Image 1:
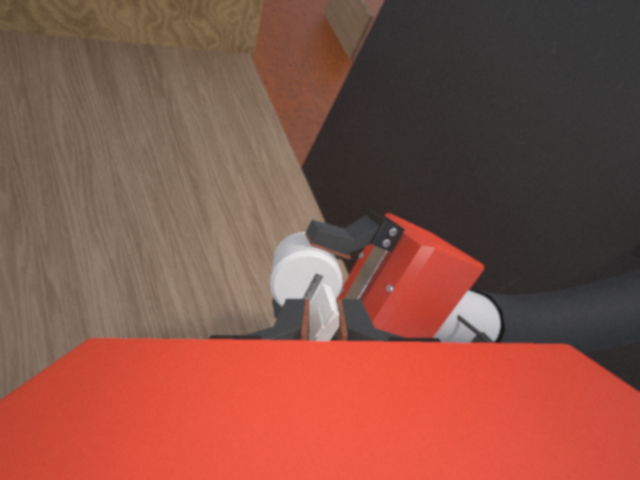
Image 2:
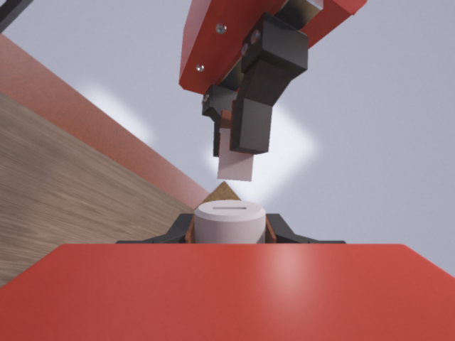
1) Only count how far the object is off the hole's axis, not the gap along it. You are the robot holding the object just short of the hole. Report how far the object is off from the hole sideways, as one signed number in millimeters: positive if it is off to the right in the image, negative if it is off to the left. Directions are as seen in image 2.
+3 mm
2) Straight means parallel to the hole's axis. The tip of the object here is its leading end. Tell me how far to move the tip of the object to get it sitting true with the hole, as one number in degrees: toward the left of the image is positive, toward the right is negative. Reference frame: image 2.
-5°
